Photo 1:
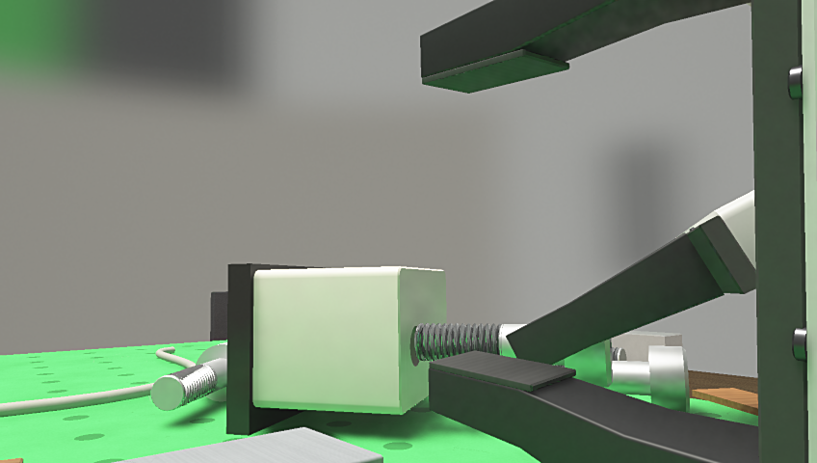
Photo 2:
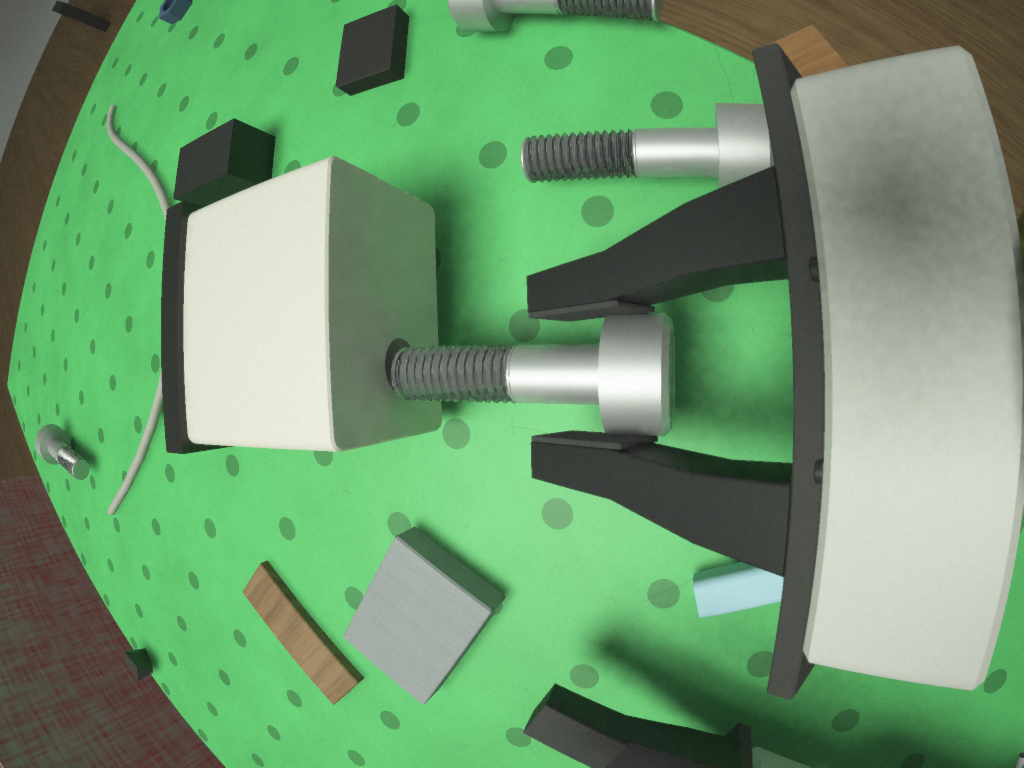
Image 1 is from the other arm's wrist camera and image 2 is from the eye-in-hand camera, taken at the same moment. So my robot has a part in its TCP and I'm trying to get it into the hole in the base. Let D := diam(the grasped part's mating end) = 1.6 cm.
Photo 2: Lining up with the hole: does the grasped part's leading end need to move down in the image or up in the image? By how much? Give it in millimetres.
2.2 mm up

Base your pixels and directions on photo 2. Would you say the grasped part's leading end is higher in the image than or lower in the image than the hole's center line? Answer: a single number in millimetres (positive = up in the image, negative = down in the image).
-2.2

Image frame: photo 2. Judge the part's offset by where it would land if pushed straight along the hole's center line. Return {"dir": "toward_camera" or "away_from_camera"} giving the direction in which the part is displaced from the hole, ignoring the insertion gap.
{"dir": "toward_camera"}

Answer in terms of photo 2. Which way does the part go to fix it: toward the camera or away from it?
Away from the camera, 2.0 mm.
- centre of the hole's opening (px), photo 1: [415, 346]
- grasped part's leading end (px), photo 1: [419, 341]
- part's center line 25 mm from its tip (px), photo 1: [478, 343]
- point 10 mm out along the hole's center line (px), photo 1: [438, 346]
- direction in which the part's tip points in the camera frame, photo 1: [-0.94, 0.05, 0.34]
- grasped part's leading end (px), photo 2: [404, 373]
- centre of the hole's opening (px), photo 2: [401, 366]
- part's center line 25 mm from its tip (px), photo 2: [482, 373]
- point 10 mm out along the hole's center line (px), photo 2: [429, 364]
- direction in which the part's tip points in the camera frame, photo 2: [-0.94, -0.01, 0.35]
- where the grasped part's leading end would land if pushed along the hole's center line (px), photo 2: [397, 373]
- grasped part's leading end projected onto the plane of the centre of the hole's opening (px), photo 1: [414, 341]

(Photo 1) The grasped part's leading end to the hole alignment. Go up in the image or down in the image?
down
